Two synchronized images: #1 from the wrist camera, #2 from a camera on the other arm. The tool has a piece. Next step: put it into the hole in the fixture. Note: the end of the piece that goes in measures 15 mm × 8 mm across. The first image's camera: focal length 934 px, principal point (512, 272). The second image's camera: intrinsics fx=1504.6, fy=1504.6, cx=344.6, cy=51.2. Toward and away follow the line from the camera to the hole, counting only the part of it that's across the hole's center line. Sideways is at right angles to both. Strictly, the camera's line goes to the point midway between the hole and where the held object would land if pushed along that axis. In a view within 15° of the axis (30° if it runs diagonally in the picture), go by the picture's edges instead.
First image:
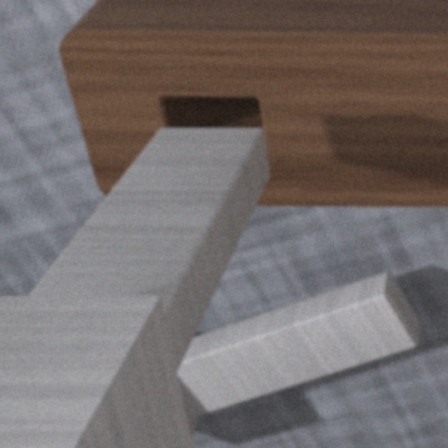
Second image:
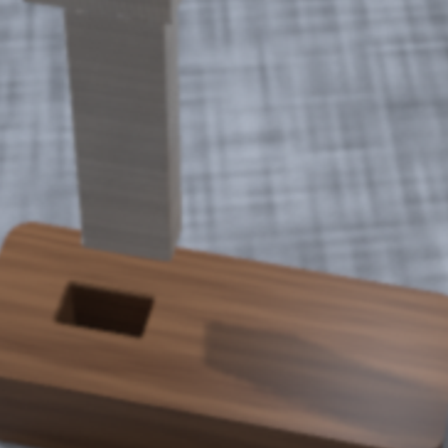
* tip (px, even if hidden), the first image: (216, 151)
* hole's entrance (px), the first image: (214, 121)
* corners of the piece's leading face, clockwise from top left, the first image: (165, 129), (261, 129), (267, 172), (173, 172)
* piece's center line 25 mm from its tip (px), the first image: (166, 233)
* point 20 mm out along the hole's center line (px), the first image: (181, 187)
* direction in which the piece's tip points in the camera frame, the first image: [-0.02, -0.52, 0.86]
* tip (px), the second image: (132, 239)
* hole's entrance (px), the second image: (105, 309)
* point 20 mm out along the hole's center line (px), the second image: (95, 237)
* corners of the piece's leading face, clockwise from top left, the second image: (98, 218), (178, 231), (168, 261), (85, 247)
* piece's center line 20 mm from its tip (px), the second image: (128, 151)
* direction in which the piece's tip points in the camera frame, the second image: [-0.05, 0.77, 0.64]
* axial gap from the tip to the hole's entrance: 16 mm
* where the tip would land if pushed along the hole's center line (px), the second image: (138, 296)
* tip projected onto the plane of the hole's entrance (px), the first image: (240, 101)
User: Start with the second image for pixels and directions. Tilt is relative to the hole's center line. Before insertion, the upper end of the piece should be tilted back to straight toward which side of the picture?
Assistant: Left
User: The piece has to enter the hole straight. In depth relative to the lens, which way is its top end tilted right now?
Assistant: Away from the lens
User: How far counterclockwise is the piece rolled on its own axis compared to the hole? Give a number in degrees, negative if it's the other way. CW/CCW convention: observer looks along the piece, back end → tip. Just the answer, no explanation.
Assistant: 1
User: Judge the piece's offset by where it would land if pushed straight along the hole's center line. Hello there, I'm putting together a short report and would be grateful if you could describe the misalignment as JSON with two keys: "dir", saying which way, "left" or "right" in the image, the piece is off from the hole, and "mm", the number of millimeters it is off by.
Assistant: {"dir": "right", "mm": 6}
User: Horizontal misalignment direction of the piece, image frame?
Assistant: right
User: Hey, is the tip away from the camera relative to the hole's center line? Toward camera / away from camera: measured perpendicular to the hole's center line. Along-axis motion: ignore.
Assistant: yes
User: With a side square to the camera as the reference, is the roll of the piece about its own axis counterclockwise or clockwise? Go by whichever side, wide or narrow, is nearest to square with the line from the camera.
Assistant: clockwise
